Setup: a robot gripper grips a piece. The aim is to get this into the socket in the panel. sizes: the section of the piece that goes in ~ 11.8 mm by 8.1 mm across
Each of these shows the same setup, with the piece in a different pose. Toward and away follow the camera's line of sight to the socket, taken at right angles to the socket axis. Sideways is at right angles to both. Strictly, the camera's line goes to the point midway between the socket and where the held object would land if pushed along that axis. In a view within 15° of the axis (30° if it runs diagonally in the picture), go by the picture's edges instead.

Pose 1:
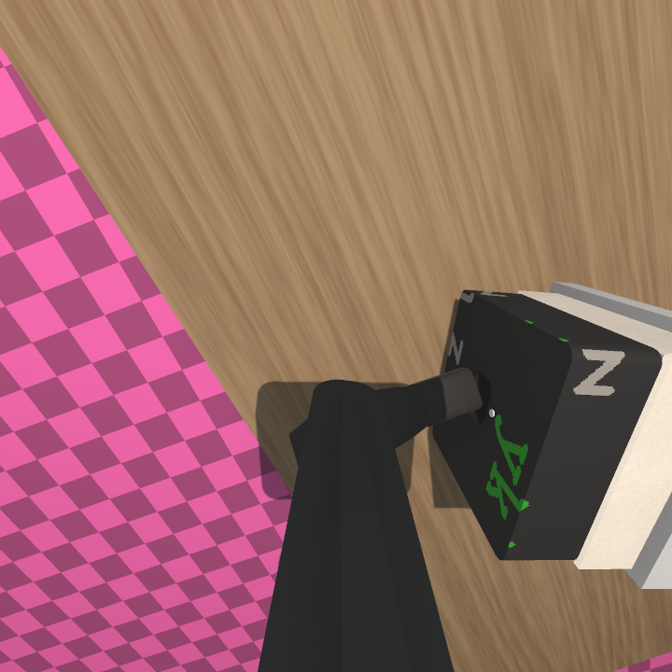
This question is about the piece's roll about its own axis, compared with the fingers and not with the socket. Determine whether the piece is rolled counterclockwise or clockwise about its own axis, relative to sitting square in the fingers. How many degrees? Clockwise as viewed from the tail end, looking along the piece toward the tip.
31° counterclockwise
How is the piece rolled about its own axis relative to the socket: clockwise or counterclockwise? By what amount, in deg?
29° counterclockwise
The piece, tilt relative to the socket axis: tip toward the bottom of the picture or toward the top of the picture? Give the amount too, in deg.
20° up
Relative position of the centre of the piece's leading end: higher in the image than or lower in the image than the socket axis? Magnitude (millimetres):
2.8 mm higher
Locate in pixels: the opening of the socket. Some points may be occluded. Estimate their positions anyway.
(479, 398)

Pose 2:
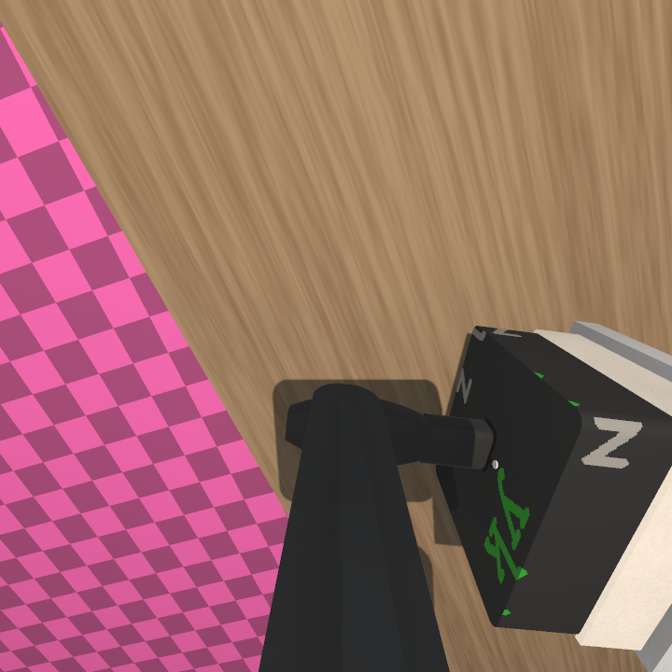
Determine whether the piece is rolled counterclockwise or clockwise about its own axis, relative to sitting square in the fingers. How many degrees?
0°
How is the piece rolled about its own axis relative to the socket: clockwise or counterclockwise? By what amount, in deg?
0°
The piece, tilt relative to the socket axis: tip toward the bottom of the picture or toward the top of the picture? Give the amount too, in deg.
0°
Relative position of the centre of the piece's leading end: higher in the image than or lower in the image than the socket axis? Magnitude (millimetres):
0.0 mm
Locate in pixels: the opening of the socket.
(483, 444)

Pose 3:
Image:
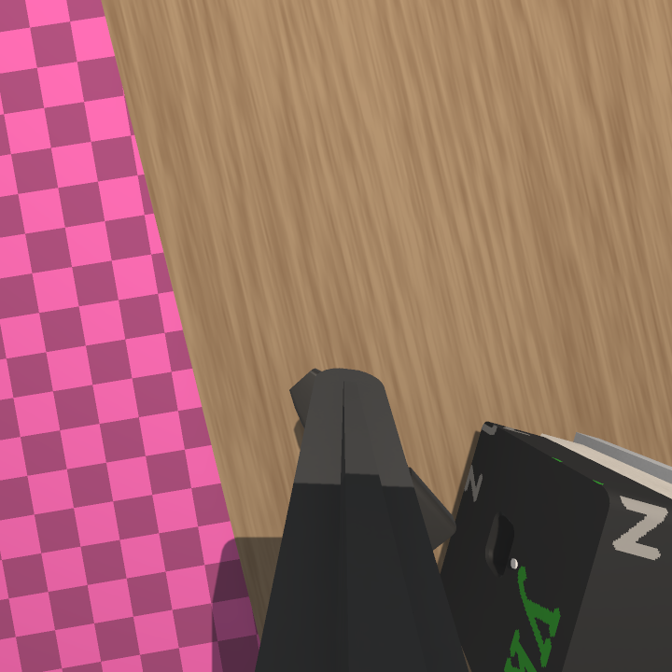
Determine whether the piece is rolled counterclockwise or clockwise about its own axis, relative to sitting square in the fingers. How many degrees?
22° counterclockwise
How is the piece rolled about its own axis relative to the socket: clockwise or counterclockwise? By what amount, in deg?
5° clockwise
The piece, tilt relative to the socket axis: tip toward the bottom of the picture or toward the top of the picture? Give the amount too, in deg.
32° down
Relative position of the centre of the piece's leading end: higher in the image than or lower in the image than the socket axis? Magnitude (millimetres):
2.1 mm lower
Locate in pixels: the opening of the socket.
(498, 543)

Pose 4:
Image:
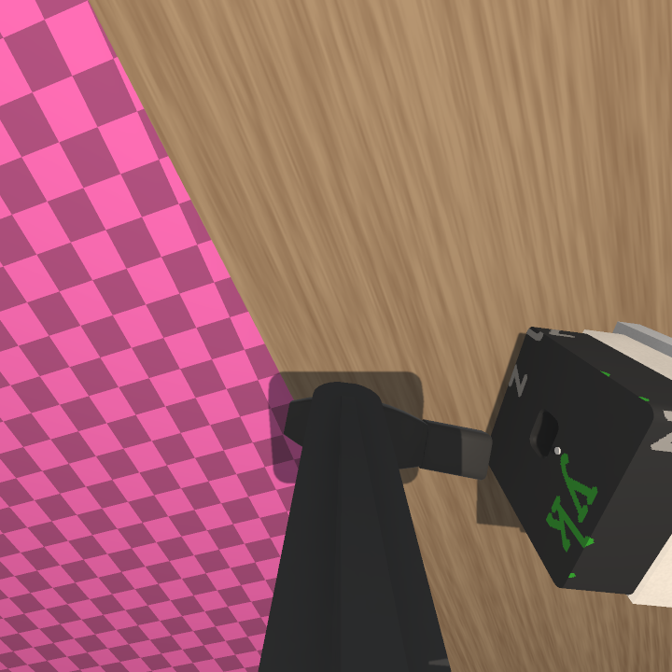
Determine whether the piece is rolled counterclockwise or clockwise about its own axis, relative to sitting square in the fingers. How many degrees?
22° counterclockwise
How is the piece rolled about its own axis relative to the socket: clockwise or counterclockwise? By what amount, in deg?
23° counterclockwise
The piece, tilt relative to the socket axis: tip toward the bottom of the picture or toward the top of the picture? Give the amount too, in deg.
4° down
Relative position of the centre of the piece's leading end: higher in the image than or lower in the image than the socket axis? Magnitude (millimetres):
7.7 mm lower
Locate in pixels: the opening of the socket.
(543, 433)

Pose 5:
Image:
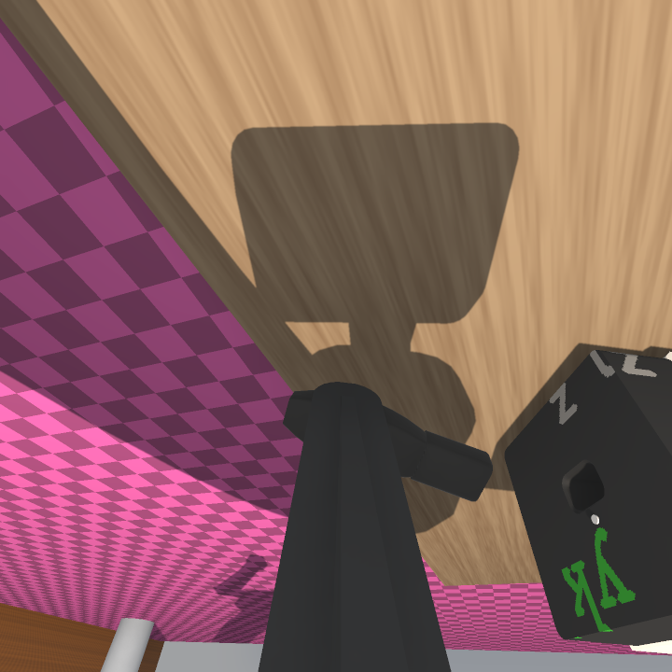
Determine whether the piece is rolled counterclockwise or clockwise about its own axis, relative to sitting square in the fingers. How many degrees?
1° counterclockwise
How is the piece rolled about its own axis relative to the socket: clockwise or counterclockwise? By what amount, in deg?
24° counterclockwise
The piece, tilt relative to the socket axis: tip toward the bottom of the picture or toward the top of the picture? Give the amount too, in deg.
13° down
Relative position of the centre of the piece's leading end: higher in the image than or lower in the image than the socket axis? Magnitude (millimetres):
0.3 mm lower
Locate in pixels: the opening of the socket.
(581, 486)

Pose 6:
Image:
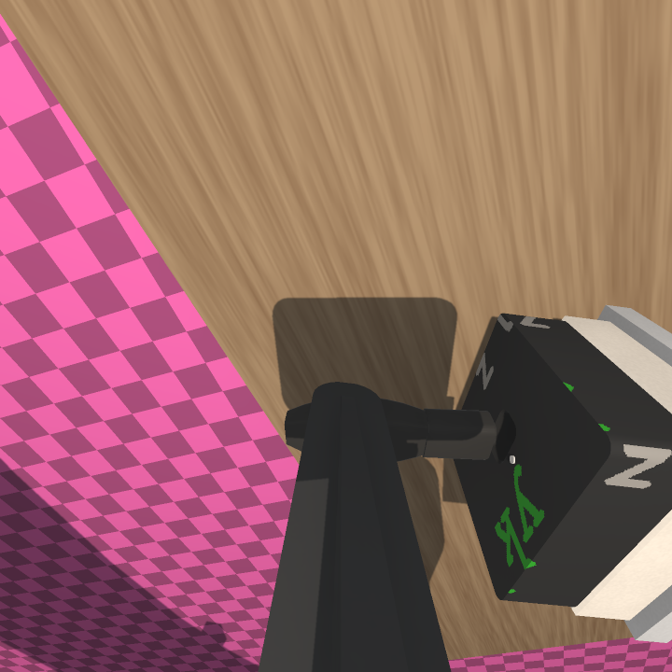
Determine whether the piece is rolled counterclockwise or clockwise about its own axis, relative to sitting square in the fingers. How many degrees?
12° clockwise
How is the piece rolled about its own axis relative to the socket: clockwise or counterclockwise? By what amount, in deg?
1° clockwise
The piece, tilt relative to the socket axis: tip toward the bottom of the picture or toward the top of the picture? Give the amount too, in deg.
4° up
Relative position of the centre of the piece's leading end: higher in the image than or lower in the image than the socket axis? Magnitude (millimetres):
0.1 mm lower
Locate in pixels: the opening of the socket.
(501, 436)

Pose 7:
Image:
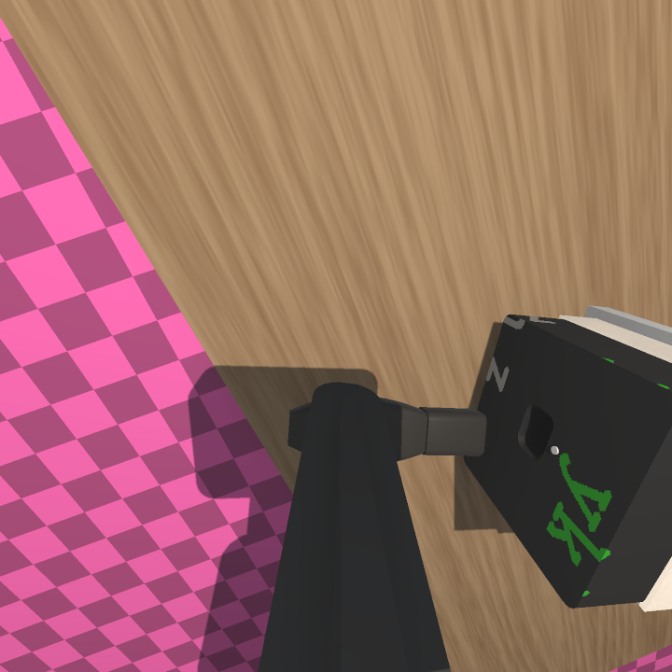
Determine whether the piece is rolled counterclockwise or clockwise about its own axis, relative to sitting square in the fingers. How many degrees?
17° counterclockwise
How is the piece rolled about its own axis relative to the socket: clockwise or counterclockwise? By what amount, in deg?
17° counterclockwise
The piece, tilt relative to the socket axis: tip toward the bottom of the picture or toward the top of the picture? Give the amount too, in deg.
0°
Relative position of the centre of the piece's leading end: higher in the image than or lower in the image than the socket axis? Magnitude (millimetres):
0.4 mm lower
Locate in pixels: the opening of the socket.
(534, 431)
